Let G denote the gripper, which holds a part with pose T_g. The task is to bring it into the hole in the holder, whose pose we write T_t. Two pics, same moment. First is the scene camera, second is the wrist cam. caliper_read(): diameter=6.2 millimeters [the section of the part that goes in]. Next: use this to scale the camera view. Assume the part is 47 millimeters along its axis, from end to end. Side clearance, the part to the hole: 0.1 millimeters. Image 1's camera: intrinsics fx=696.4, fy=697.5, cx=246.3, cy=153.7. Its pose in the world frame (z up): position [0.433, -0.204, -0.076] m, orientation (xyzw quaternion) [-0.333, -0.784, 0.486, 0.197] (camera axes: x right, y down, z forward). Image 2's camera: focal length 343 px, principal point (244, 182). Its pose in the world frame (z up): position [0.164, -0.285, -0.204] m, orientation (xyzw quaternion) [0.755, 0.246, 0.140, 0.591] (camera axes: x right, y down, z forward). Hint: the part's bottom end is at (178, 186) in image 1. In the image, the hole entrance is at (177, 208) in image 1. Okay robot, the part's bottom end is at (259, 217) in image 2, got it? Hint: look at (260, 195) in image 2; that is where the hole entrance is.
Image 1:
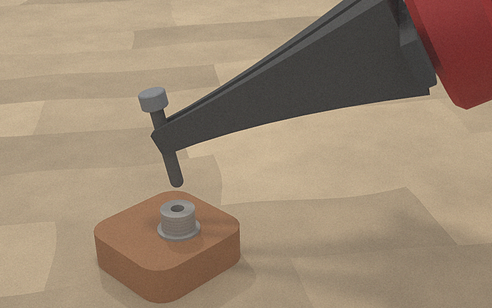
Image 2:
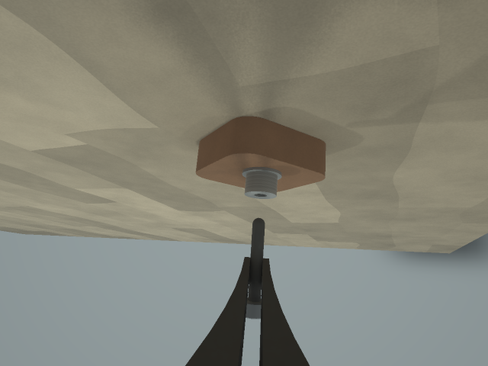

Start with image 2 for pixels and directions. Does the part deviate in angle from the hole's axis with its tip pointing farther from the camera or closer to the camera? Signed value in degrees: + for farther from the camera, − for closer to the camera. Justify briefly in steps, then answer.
If it were straight, the part would be seen about 80° from end-on
It's seen about 92° from end-on
Its tail end leans 92 - 80 = 12° farther from the camera, so its tip points closer to the camera
Answer: -12

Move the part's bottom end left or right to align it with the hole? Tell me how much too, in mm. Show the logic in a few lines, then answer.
Tip at (259, 217), hole at (260, 195)
Gap along the axis ≈ 11.8 mm
Pushed straight in, it lands at (260, 194)
Its miss has a component of 0.1 px right
Scale that way ≈ 1.98 px/mm
Offset = 0.1 / 1.98 = 0.1 mm
Answer: 0.1 mm left
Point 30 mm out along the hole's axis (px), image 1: (173, 150)
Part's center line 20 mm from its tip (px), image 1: (167, 147)
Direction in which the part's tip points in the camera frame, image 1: [0.21, 0.88, 0.42]
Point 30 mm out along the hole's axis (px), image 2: (256, 255)
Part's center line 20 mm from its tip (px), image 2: (256, 258)
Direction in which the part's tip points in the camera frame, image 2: [0.06, -1.00, 0.07]
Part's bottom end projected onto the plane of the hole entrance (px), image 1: (179, 208)

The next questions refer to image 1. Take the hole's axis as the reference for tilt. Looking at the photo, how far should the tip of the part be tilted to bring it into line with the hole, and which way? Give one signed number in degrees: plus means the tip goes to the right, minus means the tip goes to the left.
-11°

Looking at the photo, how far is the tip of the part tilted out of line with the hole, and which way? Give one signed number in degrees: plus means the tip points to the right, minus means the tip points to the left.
11°
